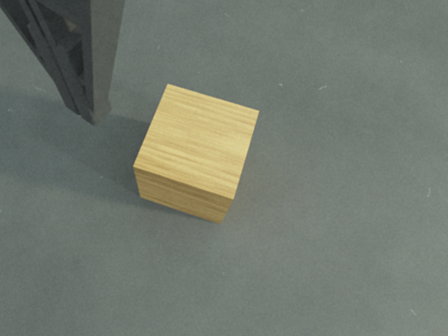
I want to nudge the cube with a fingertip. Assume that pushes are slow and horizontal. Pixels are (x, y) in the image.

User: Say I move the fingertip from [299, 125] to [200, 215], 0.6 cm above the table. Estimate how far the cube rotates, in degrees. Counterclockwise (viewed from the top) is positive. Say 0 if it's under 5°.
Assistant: -49
